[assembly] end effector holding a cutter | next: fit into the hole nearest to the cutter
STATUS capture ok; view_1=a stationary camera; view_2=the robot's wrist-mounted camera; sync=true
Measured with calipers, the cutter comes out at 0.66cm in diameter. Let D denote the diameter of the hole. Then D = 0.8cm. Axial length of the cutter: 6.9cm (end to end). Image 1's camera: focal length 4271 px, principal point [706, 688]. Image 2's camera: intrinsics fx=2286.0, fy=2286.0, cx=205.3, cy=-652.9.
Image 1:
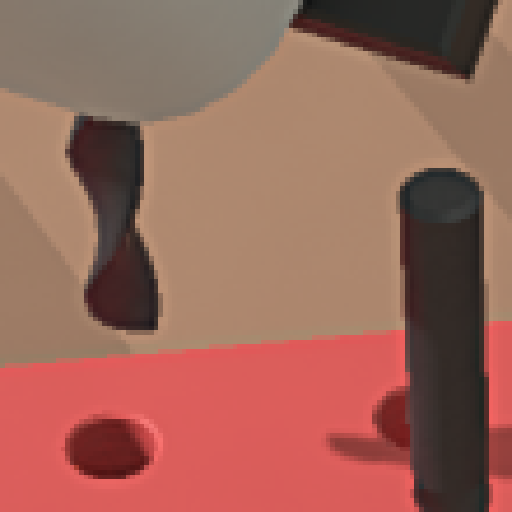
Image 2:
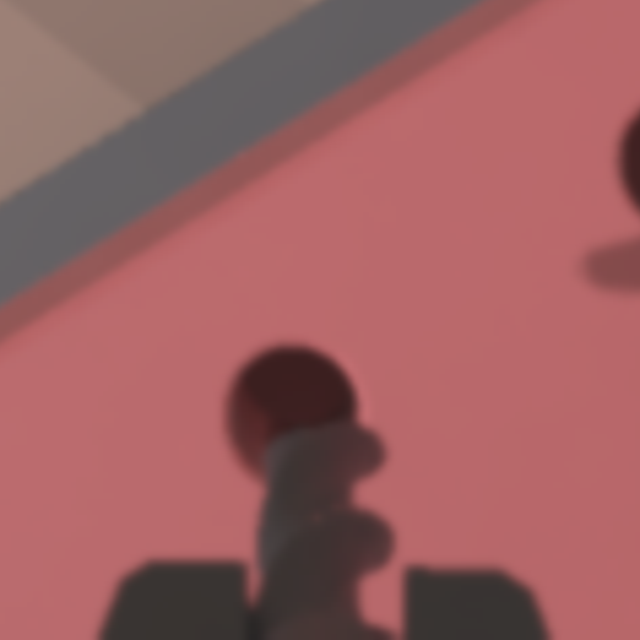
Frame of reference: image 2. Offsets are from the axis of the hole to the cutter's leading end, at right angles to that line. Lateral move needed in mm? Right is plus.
-1.9 mm

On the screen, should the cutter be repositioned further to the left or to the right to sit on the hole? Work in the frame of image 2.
It should be repositioned further to the left.

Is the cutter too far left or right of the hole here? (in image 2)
right

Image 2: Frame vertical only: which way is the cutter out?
Toward the top

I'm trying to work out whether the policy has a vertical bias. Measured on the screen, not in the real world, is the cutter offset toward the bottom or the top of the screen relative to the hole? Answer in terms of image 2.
Top

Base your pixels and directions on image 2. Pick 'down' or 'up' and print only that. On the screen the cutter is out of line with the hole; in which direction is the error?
up
